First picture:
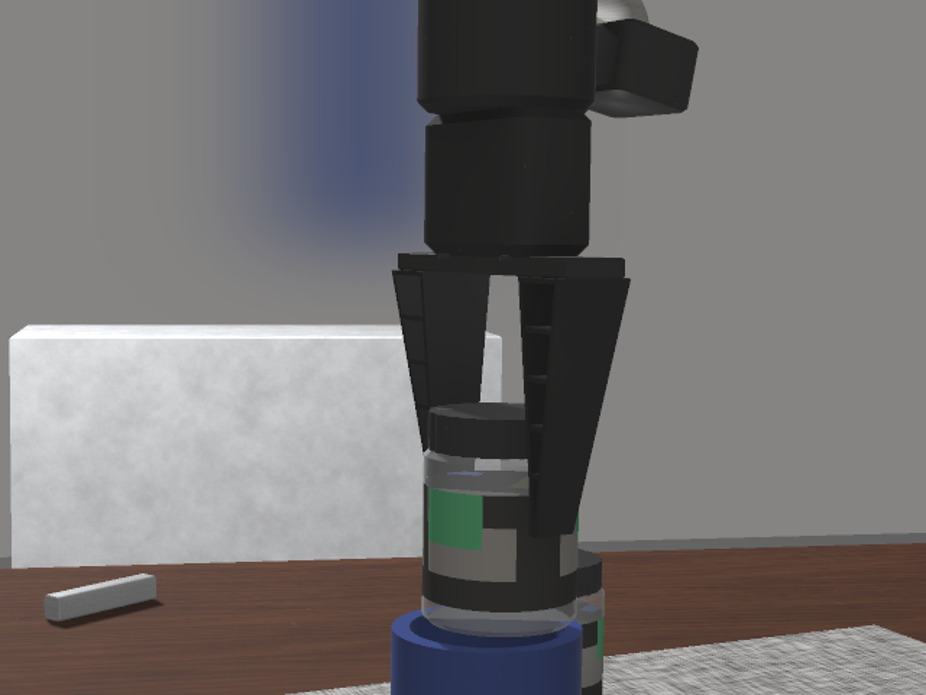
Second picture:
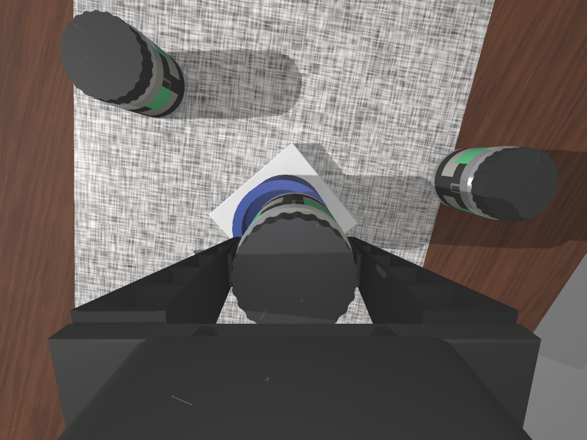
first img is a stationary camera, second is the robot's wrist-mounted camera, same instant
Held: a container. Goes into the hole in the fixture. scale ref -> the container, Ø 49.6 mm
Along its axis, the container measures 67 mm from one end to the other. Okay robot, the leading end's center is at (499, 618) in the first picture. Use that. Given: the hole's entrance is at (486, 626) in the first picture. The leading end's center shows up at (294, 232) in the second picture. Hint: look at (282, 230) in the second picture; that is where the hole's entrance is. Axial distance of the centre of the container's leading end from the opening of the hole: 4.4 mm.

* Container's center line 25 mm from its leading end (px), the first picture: (500, 541)
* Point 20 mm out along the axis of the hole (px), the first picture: (487, 566)
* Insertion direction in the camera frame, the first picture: [-0.01, 1.00, 0.08]
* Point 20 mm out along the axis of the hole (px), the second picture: (280, 239)
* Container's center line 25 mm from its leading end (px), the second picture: (294, 245)
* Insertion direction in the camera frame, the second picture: [0.00, -0.21, 0.98]
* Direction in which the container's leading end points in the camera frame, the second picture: [0.00, -0.21, 0.98]
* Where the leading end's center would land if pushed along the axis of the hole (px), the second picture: (294, 231)
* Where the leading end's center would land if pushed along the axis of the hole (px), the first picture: (498, 632)

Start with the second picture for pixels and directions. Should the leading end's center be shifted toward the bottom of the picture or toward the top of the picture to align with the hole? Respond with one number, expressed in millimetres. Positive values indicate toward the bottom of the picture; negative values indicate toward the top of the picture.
0
